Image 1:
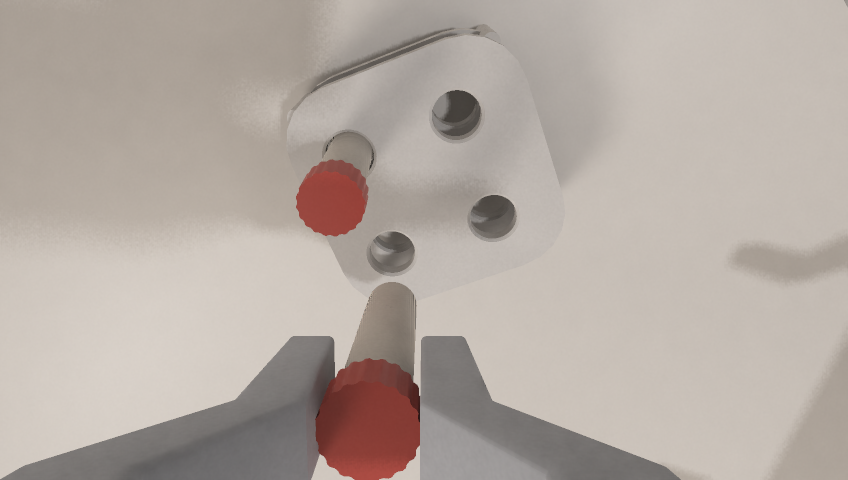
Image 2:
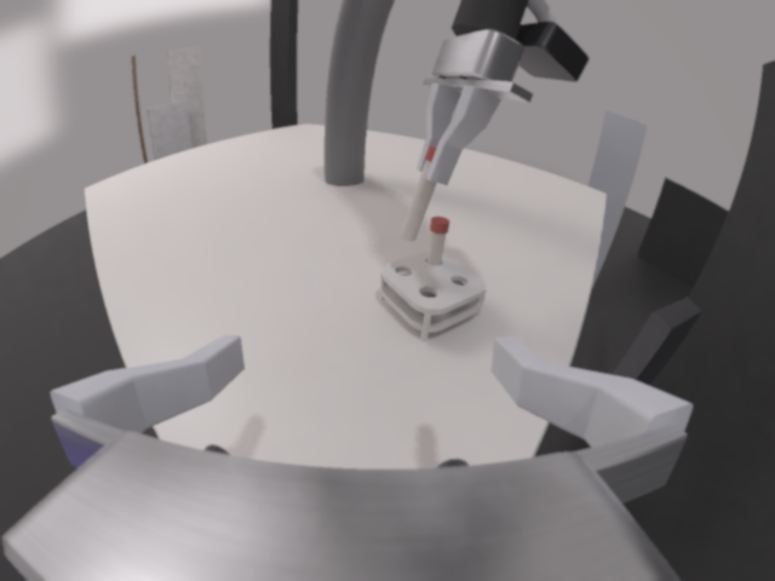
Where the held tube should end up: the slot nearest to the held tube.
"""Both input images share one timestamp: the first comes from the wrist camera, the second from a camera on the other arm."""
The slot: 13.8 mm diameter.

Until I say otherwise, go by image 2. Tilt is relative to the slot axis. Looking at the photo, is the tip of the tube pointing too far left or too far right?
It's pointing too far left.
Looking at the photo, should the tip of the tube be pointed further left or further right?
It should be pointed further right.
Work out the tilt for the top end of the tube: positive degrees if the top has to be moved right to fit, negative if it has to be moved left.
-13.6°
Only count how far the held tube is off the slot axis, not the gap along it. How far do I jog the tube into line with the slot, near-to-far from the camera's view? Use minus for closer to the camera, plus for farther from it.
+1.4 mm
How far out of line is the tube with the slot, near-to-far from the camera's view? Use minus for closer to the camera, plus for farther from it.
-1.4 mm
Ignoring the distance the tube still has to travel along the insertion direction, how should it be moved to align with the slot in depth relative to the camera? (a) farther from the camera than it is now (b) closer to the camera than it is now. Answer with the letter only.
a
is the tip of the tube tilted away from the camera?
no
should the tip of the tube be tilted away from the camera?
yes
